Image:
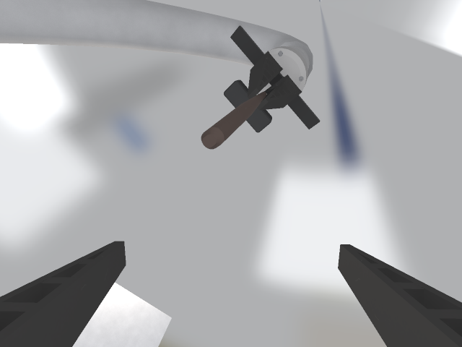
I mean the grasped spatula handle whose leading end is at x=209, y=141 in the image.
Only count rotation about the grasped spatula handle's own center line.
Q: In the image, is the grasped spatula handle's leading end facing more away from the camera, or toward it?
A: toward

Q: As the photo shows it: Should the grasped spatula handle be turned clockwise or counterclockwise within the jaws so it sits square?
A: counterclockwise
